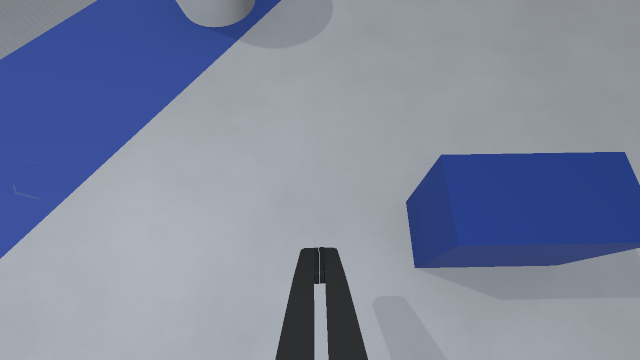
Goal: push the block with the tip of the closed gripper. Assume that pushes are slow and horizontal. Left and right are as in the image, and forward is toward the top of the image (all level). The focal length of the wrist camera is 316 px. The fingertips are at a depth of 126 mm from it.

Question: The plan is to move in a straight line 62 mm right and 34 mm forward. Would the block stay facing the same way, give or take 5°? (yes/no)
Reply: no
